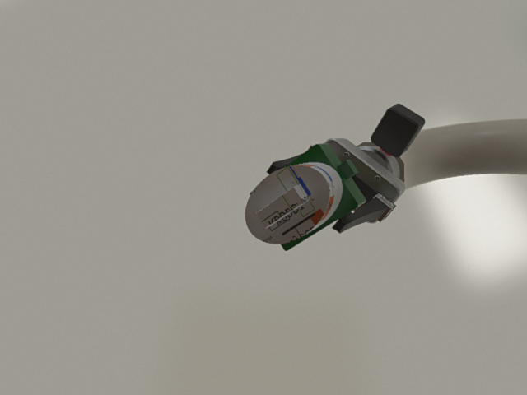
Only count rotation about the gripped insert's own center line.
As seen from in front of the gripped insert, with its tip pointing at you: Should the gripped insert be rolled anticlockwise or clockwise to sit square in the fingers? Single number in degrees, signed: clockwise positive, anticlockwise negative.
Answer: -18

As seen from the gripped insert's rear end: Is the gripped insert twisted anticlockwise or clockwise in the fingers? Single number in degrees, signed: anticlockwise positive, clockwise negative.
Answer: 18

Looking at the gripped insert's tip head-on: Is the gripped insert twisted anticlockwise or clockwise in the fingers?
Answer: clockwise

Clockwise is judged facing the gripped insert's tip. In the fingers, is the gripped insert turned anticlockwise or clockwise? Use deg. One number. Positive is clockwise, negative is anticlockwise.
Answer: 18
